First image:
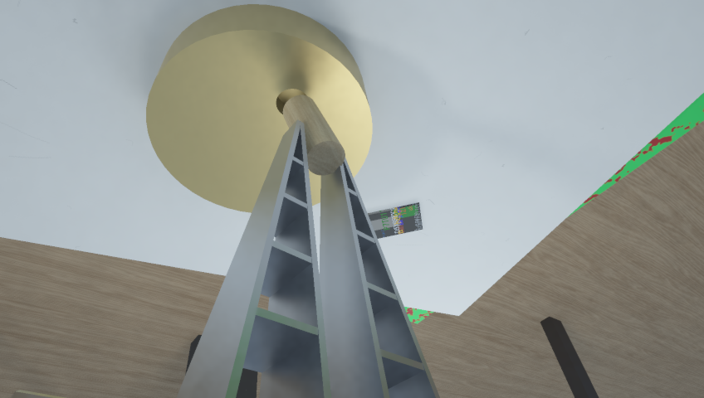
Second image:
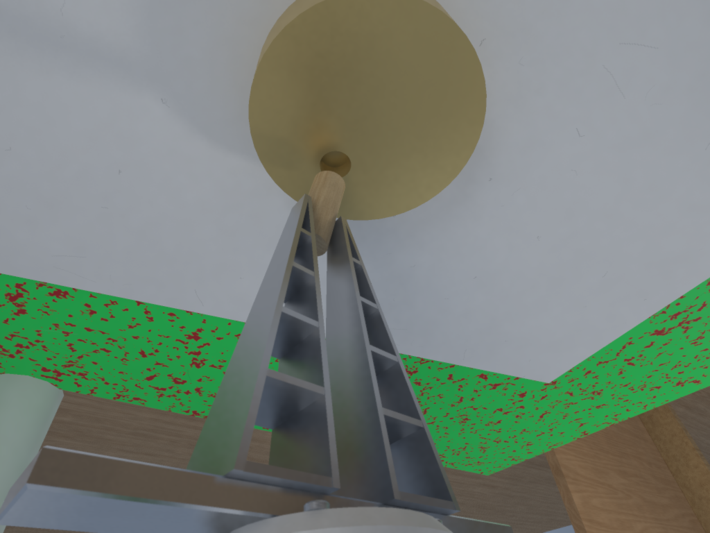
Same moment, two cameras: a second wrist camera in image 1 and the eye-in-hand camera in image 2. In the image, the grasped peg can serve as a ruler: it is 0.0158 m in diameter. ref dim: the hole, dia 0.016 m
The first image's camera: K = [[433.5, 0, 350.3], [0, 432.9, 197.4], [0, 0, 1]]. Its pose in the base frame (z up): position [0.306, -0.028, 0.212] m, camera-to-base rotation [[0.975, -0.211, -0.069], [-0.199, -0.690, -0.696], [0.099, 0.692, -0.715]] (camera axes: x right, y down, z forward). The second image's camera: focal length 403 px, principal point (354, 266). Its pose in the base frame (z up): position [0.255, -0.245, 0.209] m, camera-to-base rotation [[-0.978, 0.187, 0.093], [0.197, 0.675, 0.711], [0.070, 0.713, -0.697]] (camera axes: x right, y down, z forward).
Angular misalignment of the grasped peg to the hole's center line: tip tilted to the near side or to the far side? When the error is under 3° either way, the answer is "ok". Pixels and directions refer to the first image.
far side
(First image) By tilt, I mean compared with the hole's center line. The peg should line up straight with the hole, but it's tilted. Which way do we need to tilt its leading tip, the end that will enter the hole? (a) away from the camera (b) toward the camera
b
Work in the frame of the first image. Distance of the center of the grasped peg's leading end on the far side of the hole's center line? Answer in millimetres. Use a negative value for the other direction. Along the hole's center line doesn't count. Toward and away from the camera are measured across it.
-3.4
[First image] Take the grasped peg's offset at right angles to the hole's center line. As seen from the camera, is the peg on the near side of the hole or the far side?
near
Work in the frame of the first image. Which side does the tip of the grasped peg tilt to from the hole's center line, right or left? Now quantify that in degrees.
13.4° left
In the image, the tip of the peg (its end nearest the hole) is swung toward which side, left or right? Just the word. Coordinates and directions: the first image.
left
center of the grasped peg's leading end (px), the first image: (299, 111)
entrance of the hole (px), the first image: (292, 103)
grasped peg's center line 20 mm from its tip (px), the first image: (311, 132)
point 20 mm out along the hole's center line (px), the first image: (293, 127)
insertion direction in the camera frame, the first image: [-0.10, -0.69, 0.71]
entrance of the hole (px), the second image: (335, 165)
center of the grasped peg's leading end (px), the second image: (329, 183)
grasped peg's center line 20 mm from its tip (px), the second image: (320, 211)
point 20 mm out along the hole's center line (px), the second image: (337, 188)
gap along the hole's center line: 11.7 mm
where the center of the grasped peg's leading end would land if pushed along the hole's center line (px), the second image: (328, 170)
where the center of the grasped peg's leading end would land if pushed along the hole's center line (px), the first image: (299, 97)
